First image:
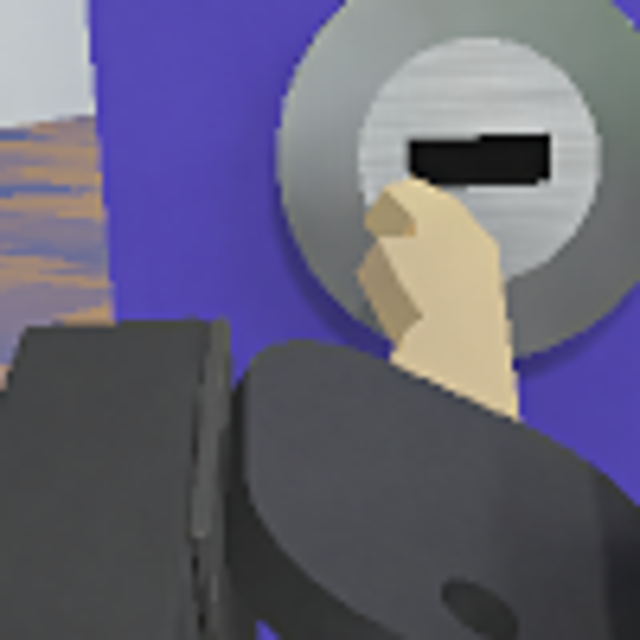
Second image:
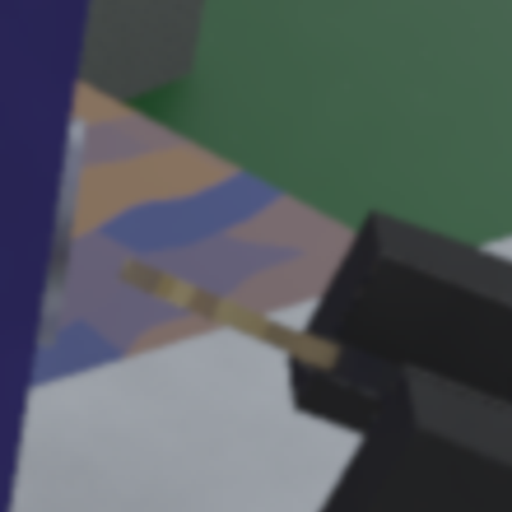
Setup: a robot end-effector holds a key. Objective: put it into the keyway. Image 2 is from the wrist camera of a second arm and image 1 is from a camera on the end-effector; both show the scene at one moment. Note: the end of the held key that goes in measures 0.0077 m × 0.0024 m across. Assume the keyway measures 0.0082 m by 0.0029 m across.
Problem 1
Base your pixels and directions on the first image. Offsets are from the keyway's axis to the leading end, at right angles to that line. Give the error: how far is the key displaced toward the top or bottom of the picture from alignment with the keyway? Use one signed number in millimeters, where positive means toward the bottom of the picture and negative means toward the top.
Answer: +1 mm
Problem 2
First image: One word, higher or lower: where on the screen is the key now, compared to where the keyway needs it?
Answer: lower
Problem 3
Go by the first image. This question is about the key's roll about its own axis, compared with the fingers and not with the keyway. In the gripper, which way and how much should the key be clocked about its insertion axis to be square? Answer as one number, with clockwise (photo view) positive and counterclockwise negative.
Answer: -31°
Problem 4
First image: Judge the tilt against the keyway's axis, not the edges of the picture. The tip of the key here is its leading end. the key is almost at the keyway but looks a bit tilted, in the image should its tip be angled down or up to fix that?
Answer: its tip should be angled down.
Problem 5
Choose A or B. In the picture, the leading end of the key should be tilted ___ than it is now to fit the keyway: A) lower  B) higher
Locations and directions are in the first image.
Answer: A
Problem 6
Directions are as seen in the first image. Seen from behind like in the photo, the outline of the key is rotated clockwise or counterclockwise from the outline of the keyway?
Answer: clockwise
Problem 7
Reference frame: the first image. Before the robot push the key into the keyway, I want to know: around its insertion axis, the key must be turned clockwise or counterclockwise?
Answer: Counterclockwise
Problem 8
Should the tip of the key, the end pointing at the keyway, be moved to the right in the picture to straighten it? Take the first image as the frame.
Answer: Yes
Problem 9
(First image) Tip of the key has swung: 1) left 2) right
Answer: 1
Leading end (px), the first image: (422, 203)
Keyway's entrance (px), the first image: (479, 161)
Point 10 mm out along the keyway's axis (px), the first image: (481, 186)
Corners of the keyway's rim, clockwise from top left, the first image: (406, 139), (549, 132), (551, 183), (408, 189)
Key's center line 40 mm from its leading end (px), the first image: (460, 619)
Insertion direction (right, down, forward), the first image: [-0.02, -0.34, 0.94]
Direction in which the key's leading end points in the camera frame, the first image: [-0.06, -0.63, 0.78]
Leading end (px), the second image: (124, 269)
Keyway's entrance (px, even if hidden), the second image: (69, 232)
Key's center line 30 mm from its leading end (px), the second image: (382, 380)
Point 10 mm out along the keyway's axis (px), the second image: (166, 245)
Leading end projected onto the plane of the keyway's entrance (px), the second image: (65, 261)
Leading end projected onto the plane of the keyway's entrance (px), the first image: (423, 187)
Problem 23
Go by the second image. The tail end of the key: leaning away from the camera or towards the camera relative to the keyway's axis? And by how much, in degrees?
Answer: Away, 12°
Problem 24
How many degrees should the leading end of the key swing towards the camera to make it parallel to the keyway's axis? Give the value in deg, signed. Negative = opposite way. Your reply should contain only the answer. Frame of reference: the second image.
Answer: -12
